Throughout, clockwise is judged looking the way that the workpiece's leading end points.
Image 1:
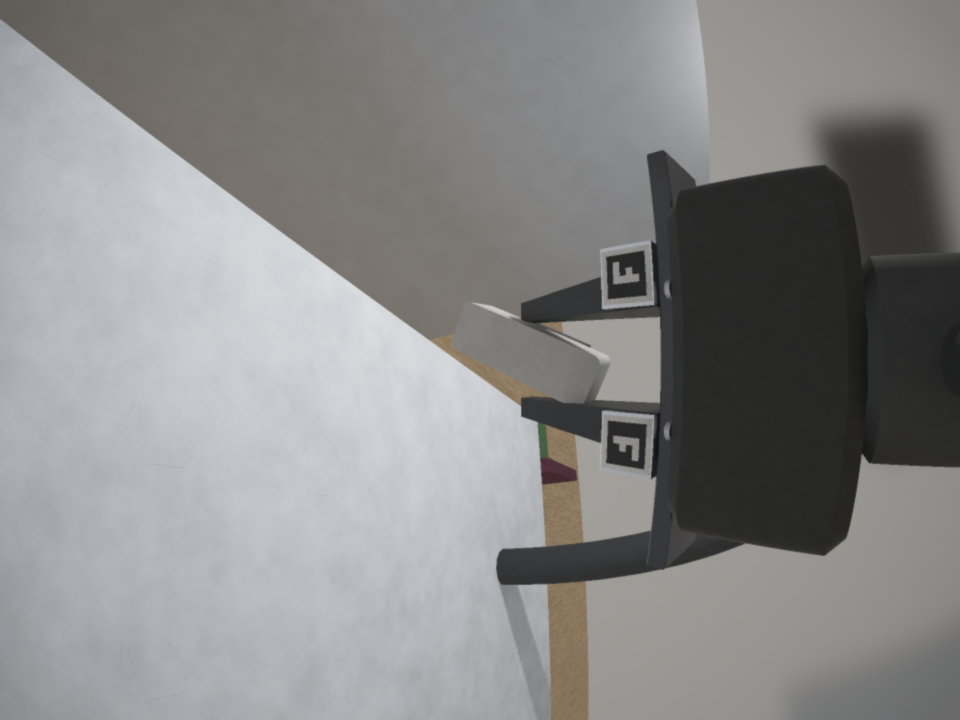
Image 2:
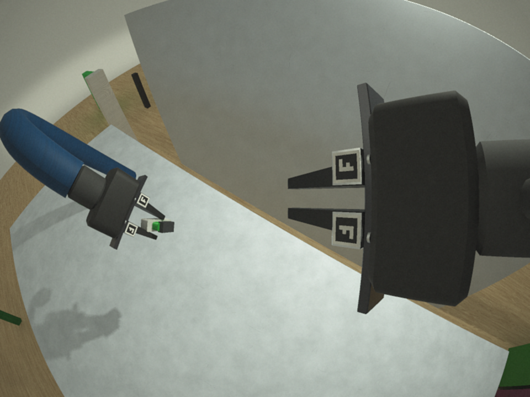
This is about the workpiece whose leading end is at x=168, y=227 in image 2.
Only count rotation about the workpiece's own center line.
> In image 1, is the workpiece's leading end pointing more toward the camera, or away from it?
away

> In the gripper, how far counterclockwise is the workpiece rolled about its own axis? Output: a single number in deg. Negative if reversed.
-23

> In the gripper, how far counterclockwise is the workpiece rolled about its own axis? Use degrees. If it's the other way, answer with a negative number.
-23
